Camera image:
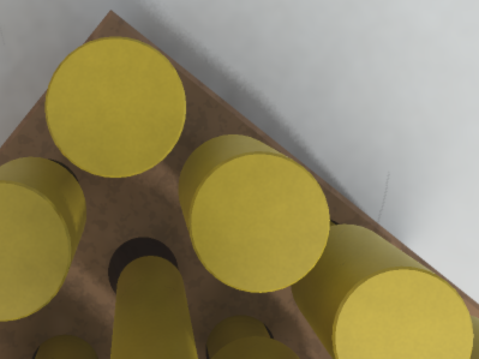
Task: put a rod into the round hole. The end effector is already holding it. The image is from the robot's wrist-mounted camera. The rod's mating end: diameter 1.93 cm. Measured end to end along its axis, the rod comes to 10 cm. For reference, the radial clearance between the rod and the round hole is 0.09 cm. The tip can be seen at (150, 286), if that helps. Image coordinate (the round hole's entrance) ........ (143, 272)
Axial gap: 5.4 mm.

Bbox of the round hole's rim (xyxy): [108, 237, 178, 307]
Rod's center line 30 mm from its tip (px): (152, 338)
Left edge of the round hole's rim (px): (108, 273)
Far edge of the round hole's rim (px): (144, 307)
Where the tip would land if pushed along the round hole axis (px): (150, 279)
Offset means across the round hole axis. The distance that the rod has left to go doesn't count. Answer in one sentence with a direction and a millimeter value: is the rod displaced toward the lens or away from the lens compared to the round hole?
It is displaced 2.4 mm away from the lens.
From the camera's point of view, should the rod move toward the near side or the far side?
Toward the near side.
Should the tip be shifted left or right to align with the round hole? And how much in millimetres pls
Left, 2.0 mm
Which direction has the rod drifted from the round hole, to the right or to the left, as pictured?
It has drifted to the right.
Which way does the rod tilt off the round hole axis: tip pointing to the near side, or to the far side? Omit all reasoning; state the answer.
Near side
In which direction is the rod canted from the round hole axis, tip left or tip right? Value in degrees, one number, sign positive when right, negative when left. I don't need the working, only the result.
0
